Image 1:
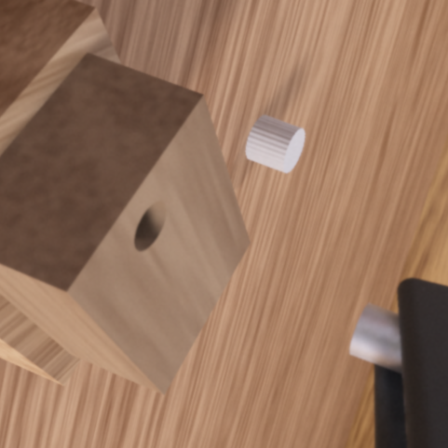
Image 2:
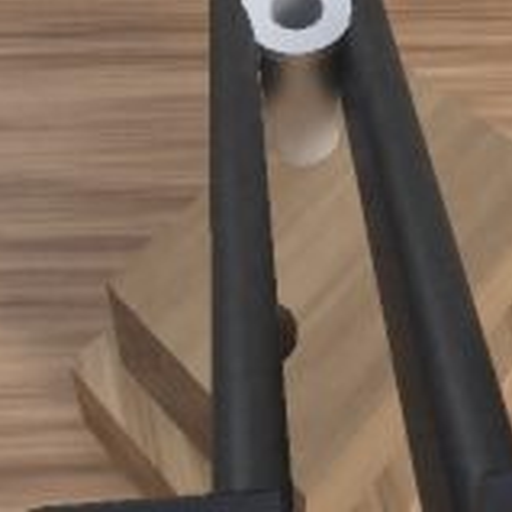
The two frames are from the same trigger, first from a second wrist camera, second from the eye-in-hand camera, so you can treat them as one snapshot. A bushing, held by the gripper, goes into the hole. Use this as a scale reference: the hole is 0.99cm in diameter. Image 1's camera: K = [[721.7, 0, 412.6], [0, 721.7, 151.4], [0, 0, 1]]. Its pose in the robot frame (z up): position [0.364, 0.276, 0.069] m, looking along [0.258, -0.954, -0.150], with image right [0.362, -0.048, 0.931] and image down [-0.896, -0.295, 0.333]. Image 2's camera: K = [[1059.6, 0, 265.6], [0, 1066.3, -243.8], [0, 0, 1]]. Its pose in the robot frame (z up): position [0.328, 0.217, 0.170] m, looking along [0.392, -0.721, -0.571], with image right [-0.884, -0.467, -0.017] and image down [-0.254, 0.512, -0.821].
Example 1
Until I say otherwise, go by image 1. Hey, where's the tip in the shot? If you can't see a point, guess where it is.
(359, 328)

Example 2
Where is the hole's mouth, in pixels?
(150, 226)

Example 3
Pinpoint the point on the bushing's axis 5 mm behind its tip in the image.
(385, 337)

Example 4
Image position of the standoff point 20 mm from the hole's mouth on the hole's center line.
(248, 264)

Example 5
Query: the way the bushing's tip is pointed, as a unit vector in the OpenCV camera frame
[-0.94, -0.30, 0.16]

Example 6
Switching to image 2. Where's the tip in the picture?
(302, 131)

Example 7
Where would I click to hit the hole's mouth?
(265, 332)

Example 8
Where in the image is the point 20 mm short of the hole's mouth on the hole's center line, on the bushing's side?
(262, 258)

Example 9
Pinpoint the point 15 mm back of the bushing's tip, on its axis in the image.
(298, 55)

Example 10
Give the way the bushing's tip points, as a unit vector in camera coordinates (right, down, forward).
[0.05, 0.82, 0.58]

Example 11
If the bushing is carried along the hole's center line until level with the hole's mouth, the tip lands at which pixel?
(301, 303)

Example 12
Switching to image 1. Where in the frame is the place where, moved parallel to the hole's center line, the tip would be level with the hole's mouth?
(157, 246)

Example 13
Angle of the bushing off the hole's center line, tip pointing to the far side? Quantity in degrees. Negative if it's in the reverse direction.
1.3

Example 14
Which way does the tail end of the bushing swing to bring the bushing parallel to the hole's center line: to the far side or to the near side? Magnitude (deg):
far side, 1.3°

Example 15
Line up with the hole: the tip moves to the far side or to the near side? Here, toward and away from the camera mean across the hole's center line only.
near side

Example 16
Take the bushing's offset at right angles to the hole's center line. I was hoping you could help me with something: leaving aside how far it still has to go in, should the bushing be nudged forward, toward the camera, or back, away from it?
forward

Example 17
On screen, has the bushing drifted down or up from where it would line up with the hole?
Down

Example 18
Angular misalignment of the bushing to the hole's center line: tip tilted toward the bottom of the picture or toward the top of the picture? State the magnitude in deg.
down, 1.6°

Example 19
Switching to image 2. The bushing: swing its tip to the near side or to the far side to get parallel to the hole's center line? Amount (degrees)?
near side, 0.4°
